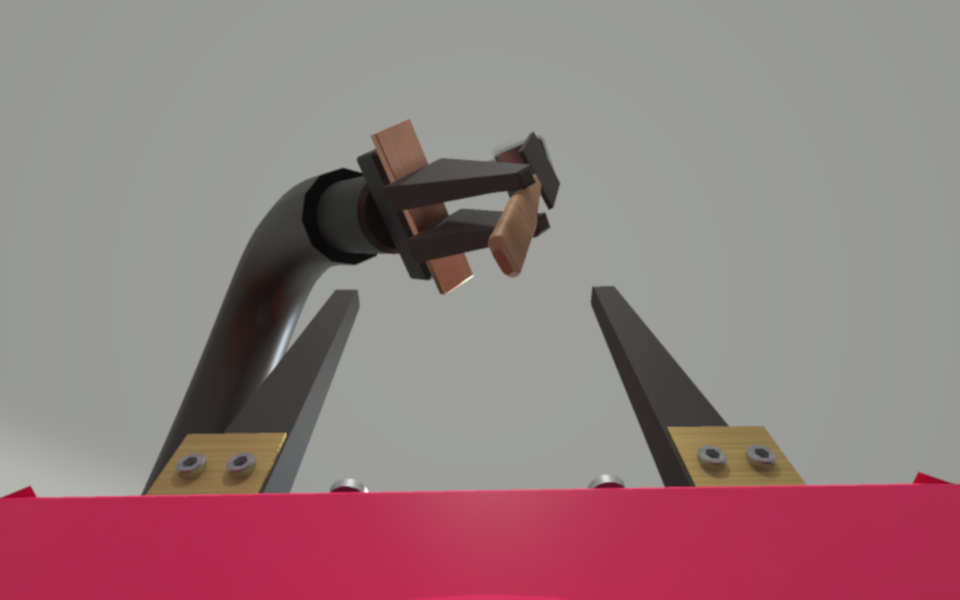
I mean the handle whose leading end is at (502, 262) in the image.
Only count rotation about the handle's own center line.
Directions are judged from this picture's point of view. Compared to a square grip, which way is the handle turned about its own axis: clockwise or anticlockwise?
anticlockwise

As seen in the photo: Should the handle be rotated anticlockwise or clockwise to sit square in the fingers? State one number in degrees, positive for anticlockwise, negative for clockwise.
-9

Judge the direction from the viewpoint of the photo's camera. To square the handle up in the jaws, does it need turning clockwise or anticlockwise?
clockwise

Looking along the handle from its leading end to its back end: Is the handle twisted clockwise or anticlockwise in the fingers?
anticlockwise
